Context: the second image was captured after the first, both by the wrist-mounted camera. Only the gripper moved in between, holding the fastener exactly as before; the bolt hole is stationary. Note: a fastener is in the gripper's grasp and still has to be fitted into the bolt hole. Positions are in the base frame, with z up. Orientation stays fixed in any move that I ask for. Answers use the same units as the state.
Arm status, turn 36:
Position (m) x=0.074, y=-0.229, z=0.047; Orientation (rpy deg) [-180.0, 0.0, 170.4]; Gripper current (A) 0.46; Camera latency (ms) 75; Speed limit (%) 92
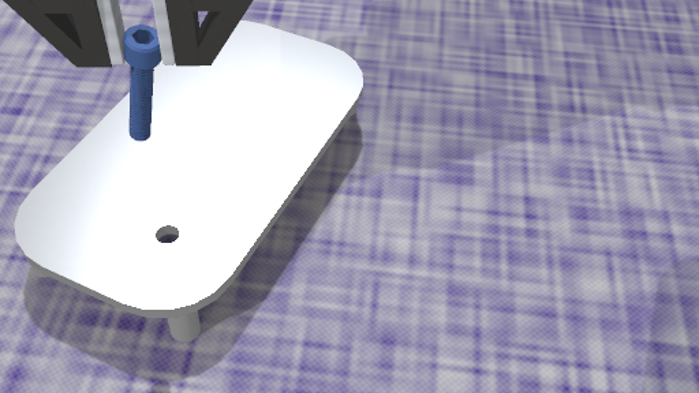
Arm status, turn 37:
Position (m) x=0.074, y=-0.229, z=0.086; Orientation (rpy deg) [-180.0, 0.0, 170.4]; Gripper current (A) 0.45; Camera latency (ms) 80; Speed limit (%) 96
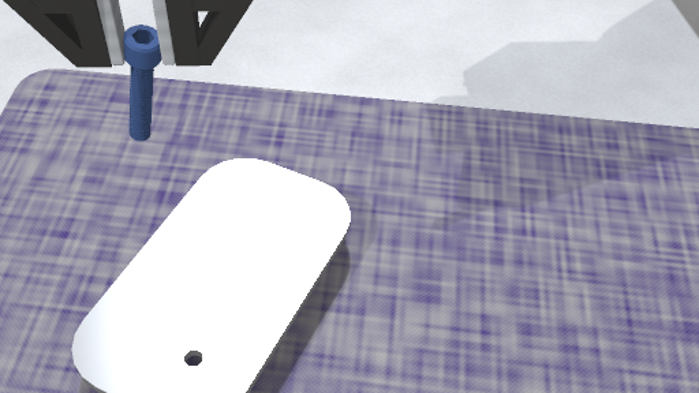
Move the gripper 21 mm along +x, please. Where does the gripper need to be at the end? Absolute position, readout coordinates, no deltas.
x=0.095, y=-0.229, z=0.086

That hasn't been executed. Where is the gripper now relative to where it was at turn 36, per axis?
x=0.000, y=0.000, z=0.039
